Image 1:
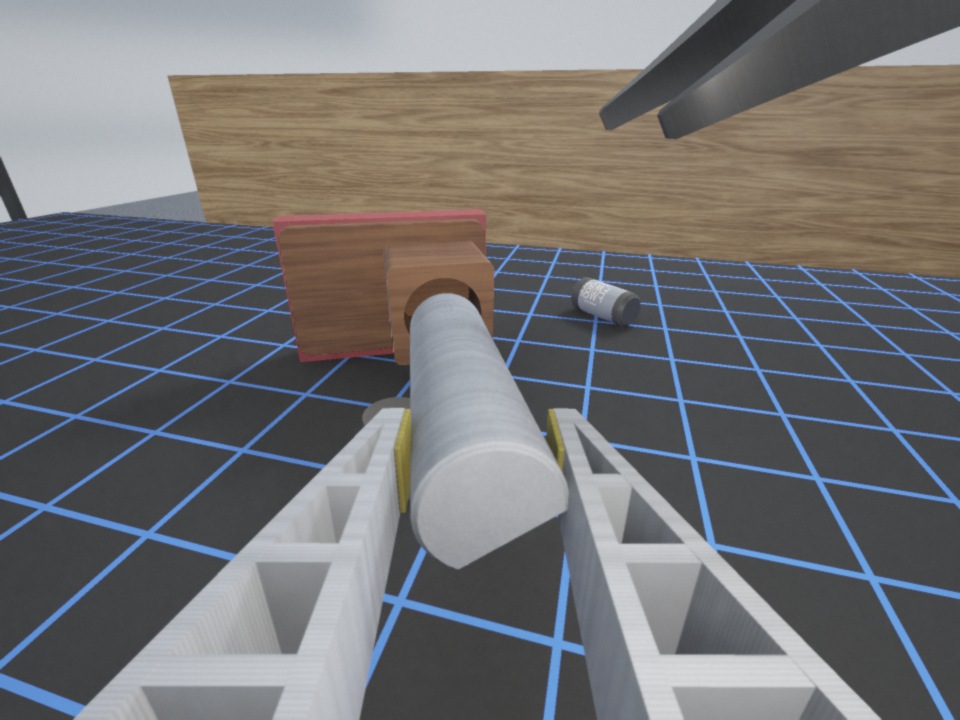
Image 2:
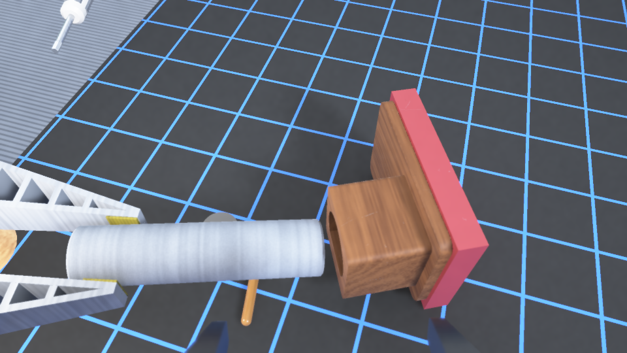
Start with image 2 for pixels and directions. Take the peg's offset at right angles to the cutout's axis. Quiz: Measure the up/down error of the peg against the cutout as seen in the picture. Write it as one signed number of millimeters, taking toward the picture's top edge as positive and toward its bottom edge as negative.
-0.8 mm
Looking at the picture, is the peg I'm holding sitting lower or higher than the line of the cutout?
lower
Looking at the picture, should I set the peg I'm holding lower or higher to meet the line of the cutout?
higher
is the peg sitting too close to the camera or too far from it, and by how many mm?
too far from the camera, 2.0 mm
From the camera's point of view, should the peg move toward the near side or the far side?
Toward the near side.
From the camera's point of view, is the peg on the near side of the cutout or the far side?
The far side.
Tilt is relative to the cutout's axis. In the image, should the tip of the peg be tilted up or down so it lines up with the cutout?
up
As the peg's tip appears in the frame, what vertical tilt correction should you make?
Tip tilted up
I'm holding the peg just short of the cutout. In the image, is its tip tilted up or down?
Down
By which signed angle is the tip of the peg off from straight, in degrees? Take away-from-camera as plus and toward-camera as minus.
+4°
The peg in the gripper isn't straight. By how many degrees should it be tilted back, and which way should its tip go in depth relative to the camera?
4°, tip toward the camera
